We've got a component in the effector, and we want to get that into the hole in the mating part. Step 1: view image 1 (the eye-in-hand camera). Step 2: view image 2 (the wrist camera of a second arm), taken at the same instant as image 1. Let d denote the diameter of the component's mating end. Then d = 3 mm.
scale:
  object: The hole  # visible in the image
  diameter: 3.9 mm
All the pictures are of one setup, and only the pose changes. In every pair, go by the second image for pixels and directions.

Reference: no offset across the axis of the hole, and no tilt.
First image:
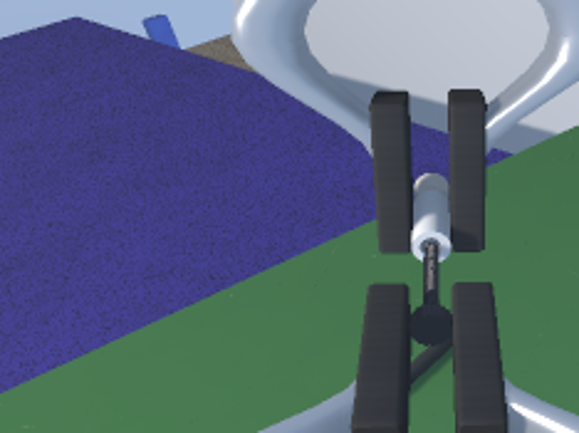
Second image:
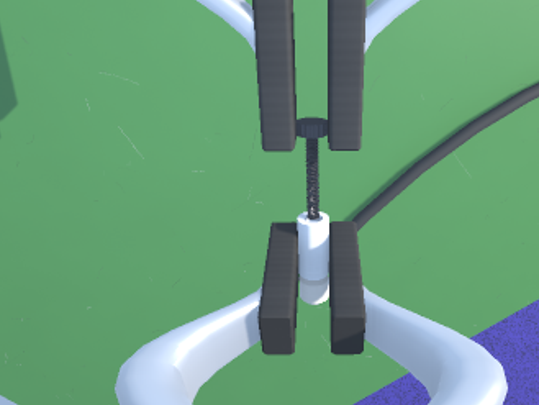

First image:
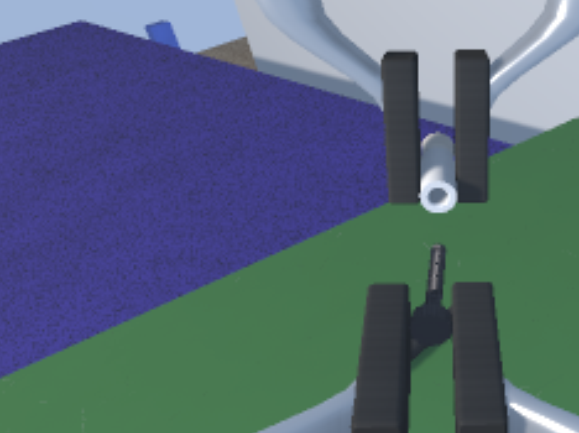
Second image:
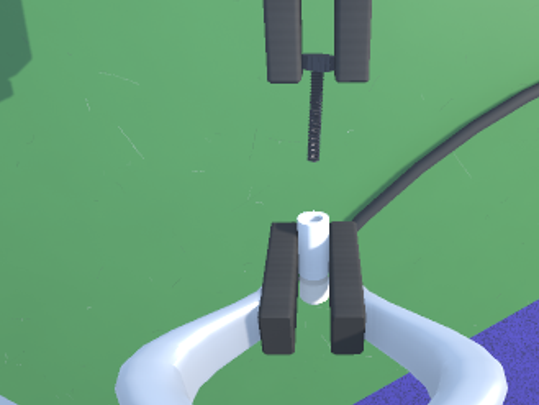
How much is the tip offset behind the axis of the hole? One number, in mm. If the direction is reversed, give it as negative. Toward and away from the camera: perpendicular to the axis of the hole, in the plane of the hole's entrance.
4
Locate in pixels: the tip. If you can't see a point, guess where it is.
[313, 160]
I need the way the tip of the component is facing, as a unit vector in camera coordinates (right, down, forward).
[-0.05, 0.90, 0.43]
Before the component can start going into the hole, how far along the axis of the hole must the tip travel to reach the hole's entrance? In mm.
13 mm
